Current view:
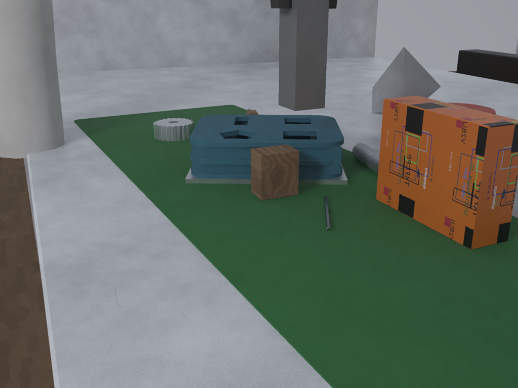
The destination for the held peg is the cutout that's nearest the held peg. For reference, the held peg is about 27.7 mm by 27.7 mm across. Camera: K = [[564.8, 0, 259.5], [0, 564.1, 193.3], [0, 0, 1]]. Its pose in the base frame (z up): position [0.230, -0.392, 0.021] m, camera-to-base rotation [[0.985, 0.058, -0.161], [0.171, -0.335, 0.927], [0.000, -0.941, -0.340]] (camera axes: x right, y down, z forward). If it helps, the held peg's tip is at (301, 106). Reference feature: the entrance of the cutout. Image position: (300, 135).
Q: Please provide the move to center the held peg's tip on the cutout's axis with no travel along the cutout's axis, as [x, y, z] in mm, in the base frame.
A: [-0.8, 6.9, 0.0]

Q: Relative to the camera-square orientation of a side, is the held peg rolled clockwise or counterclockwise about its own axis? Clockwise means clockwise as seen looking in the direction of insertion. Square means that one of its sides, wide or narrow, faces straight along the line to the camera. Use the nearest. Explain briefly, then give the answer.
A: Across its bottom, its midline runs from (286, 108) to (315, 105)
Square to the camera, that would run from (284, 106) to (318, 106)
So it's rolled about 30° counterclockwise
So: counterclockwise

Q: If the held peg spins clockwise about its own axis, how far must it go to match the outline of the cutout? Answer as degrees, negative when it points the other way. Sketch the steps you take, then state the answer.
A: Across its bottom, its midline runs from (286, 108) to (315, 105)
Matched to the cutout, that would run from (284, 106) to (318, 106)
So it's rolled about 28° counterclockwise
So: +28

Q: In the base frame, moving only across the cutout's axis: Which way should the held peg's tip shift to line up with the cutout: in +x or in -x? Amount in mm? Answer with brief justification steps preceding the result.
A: Move right ≈ -0.2 mm, along [1.00, 0.10, 0.00]
Move away from the camera ≈ 7.0 mm, along [-0.10, 1.00, 0.00]
x: -0.2 × 1.0 + 7.0 × -0.1 = -0.9 mm
So: -x, 0.9 mm

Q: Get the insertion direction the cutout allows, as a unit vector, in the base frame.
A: [0.00, 0.00, -1.00]

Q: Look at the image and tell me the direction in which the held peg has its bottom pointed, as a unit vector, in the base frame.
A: [0.00, 0.00, -1.00]

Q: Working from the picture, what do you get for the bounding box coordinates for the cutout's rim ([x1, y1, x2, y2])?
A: [282, 130, 319, 139]

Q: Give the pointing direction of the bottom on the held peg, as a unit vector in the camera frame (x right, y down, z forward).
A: [0.00, 0.94, 0.34]
